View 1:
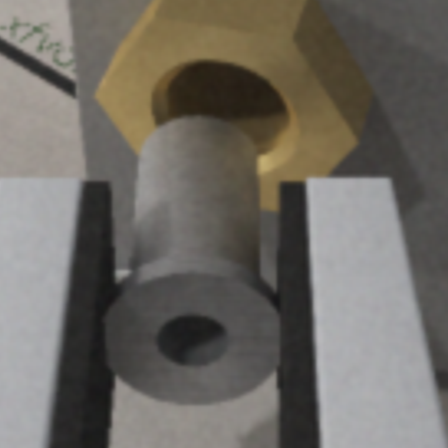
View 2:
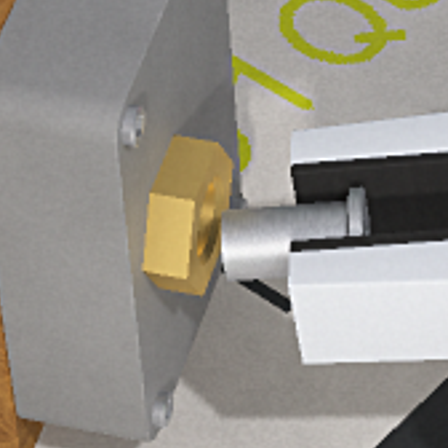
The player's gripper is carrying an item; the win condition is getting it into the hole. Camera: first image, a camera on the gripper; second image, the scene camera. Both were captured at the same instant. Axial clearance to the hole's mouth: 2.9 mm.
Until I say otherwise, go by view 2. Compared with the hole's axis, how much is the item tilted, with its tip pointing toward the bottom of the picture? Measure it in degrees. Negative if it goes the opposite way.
15
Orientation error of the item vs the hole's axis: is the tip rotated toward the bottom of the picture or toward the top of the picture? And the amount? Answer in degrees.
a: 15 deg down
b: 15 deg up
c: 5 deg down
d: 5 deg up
a
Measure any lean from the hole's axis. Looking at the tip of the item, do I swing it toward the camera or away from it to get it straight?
Away
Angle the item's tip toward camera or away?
away
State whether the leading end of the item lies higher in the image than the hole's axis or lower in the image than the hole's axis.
lower
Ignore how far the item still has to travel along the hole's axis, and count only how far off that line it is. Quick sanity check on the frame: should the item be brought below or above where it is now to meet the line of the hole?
Above
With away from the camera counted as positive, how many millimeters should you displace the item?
-1.5 mm
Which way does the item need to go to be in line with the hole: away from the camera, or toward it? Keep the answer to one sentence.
It needs to go toward the camera.
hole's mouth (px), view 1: (224, 119)
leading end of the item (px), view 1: (199, 163)
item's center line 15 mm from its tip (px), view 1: (195, 276)
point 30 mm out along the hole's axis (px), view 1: (123, 371)
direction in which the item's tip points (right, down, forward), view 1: [0.00, -0.53, 0.85]
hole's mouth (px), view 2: (210, 220)
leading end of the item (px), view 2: (225, 245)
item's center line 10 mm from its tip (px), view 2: (288, 241)
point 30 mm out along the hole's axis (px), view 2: (393, 253)
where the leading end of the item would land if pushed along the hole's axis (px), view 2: (208, 242)
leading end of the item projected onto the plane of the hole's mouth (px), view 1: (207, 142)
